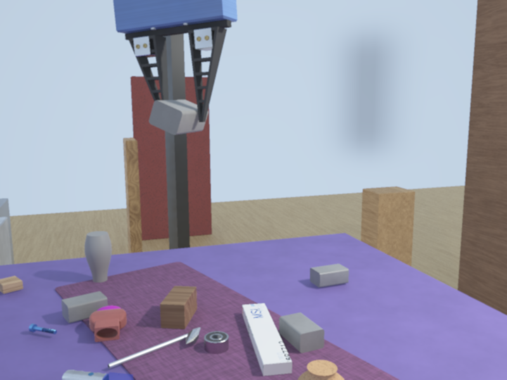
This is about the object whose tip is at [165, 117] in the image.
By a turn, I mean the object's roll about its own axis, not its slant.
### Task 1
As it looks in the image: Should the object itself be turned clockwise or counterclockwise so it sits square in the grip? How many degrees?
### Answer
24 deg counterclockwise
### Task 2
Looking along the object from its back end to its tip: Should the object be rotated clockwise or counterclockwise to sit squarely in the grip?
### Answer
clockwise
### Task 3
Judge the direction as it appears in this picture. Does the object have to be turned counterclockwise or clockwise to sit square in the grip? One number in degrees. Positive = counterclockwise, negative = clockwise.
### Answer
24
